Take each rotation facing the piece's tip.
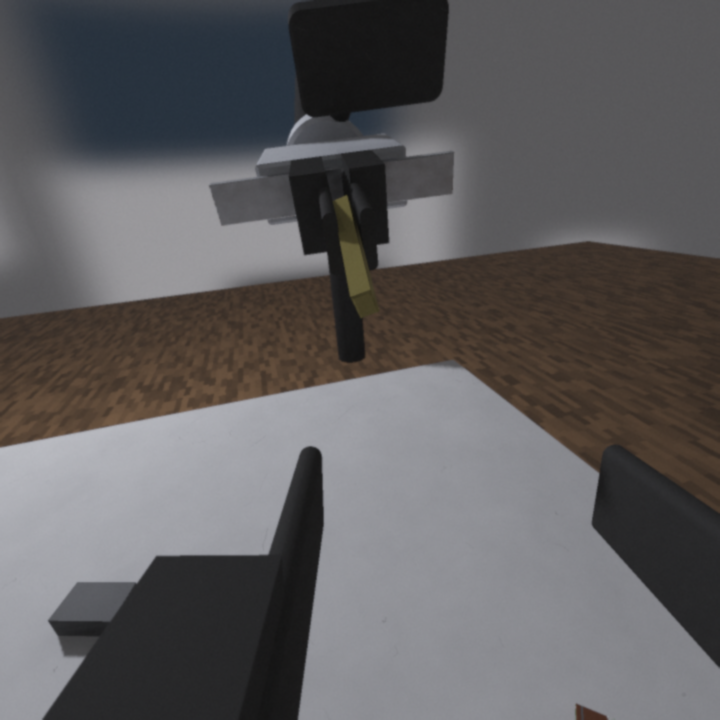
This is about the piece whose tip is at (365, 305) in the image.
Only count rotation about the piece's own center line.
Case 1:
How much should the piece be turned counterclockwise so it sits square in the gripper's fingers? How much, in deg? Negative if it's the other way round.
-15
